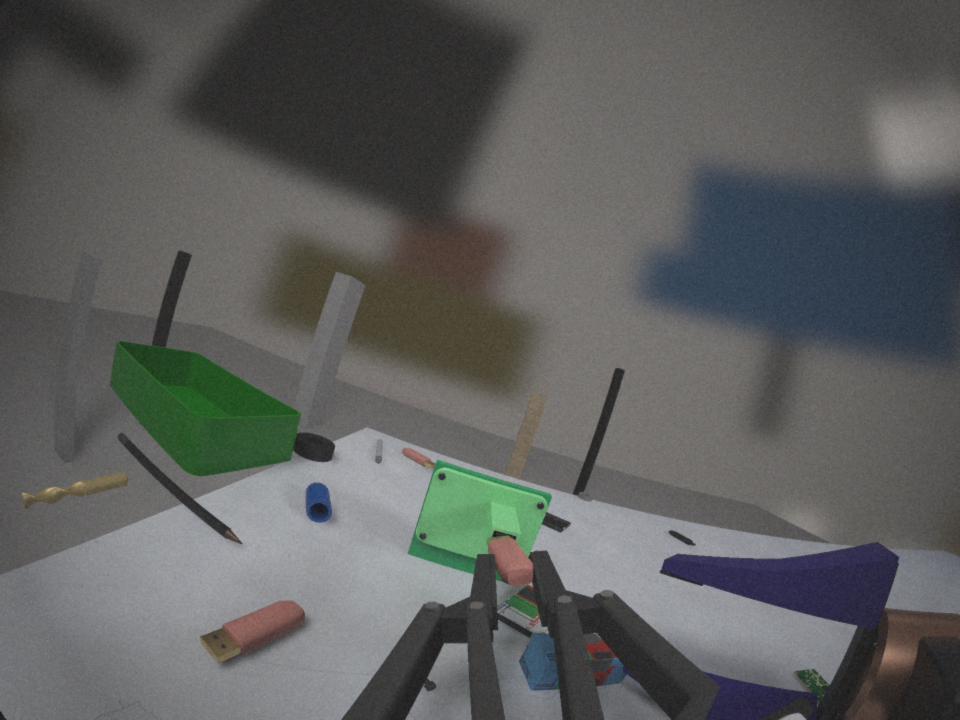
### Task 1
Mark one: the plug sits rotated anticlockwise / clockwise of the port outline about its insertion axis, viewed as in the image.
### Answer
anticlockwise
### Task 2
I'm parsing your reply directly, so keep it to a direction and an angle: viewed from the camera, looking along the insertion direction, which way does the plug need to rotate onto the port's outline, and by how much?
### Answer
clockwise 20°
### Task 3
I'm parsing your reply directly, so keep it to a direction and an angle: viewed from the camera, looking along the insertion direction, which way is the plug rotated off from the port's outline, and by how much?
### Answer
counterclockwise 20°
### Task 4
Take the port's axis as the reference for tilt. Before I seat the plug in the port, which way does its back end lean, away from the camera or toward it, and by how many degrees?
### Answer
Toward the camera, by 7 degrees.
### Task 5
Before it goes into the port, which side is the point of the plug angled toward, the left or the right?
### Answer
It's angled toward the left.
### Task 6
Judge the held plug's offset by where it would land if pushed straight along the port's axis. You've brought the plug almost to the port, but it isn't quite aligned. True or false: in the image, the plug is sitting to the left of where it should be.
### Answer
True
